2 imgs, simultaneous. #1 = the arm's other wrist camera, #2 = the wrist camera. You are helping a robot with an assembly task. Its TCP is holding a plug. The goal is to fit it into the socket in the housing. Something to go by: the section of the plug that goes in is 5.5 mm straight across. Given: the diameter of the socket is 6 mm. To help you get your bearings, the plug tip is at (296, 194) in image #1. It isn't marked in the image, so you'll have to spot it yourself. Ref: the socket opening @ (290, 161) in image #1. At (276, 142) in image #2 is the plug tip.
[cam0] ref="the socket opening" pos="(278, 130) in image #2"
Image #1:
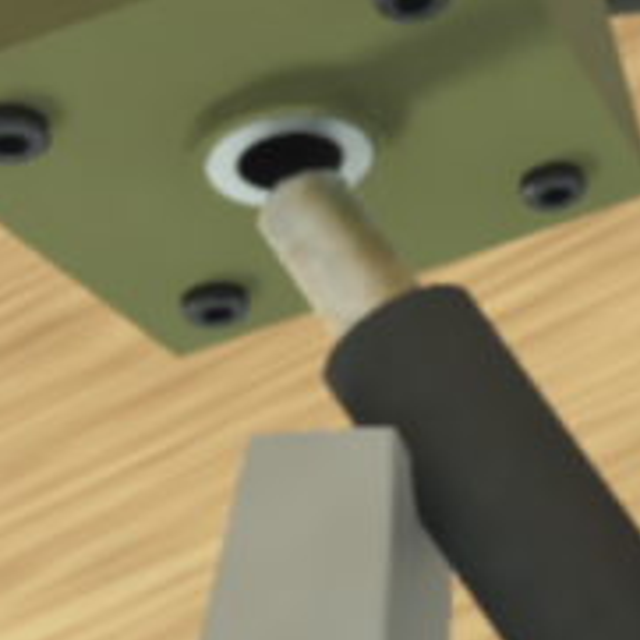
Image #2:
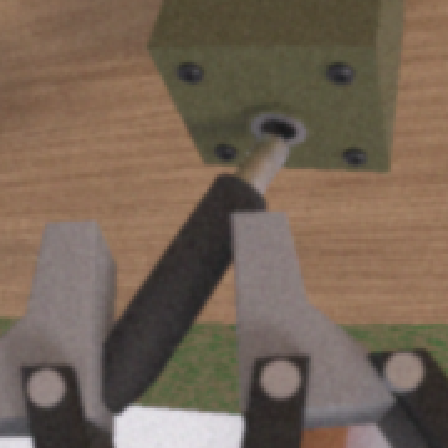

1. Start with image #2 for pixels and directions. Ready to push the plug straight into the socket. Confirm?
No. Tilt the plug's rear end 20.1° right, pivoting on its tip. Then guide it straight in.
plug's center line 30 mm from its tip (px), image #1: (589, 610)
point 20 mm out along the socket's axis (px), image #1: (354, 475)
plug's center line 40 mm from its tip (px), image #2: (136, 351)
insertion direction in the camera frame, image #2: [0.15, -0.89, 0.42]
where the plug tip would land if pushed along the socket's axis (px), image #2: (278, 130)
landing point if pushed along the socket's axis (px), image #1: (289, 161)
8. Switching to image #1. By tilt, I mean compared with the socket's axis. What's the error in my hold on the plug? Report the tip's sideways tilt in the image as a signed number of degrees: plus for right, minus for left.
-20.1°
